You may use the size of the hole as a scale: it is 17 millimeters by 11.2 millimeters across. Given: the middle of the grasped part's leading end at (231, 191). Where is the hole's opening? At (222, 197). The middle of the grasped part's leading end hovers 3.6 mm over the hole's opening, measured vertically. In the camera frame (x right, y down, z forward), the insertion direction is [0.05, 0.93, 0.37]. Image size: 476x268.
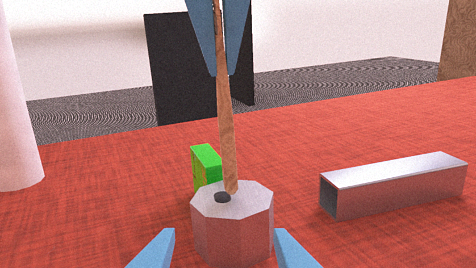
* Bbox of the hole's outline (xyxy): [213, 191, 231, 203]
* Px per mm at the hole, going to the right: 1.5
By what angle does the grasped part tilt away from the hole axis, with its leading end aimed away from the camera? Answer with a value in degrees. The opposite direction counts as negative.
6
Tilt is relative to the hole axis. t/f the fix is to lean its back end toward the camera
false
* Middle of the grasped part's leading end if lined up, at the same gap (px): (222, 192)
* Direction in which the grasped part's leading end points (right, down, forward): [0.07, 0.88, 0.47]
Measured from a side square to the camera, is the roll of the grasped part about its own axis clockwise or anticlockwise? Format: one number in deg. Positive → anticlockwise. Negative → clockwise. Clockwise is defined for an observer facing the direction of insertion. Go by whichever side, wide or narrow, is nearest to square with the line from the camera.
5
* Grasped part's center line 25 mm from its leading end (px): (228, 158)
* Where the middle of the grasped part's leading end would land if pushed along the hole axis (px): (231, 195)
